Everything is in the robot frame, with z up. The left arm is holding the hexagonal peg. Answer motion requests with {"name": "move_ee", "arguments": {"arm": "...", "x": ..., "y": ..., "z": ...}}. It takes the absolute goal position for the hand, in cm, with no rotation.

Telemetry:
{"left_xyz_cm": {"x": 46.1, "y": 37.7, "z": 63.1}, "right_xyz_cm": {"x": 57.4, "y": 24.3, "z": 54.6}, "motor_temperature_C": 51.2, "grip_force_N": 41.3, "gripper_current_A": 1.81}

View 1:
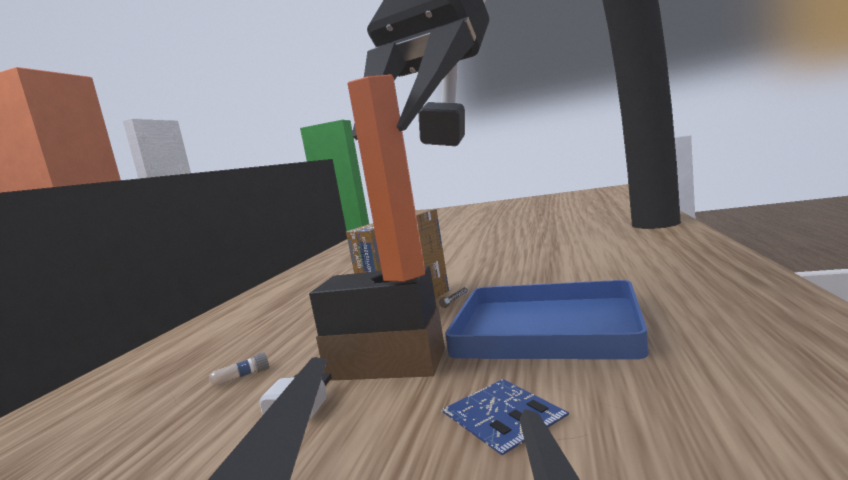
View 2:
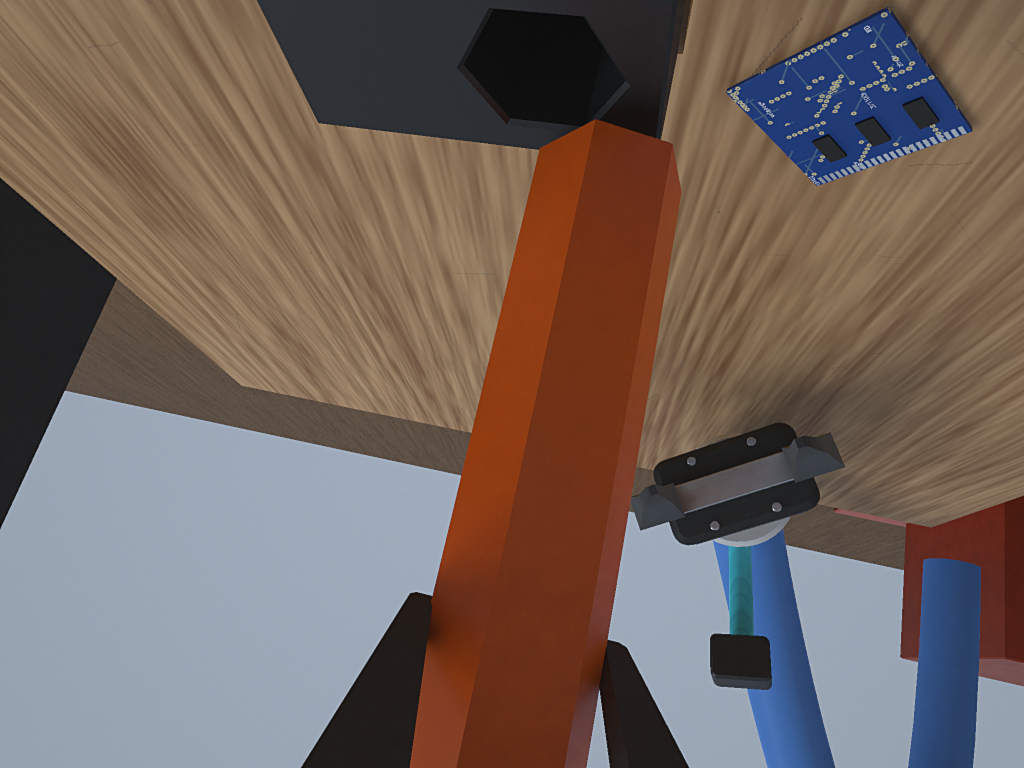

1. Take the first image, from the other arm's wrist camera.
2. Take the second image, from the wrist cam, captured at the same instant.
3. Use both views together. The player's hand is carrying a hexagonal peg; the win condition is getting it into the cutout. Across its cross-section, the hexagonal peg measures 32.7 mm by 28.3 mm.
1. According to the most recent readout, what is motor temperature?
51.2 C
